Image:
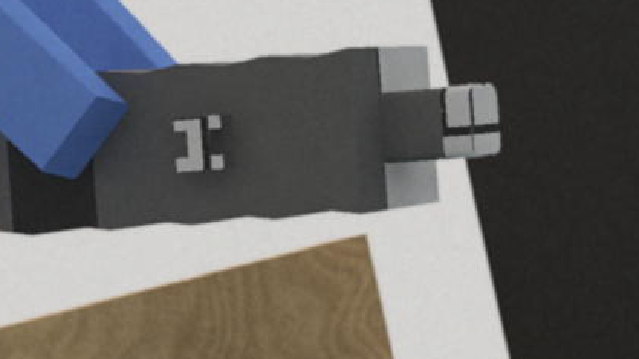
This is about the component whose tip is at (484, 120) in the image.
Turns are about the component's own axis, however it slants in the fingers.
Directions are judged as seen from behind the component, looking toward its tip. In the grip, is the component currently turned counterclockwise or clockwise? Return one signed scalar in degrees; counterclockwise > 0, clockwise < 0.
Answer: -11
